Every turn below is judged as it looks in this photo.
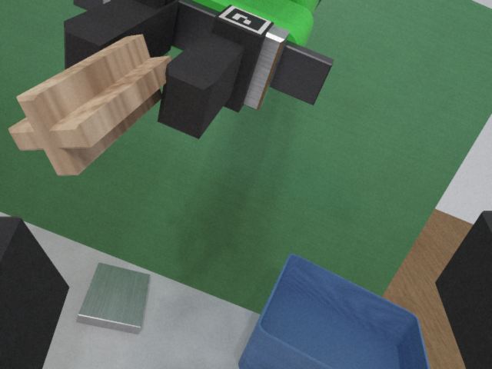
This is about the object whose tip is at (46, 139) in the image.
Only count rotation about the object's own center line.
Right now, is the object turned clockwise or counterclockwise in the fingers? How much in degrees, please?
Counterclockwise, 29°
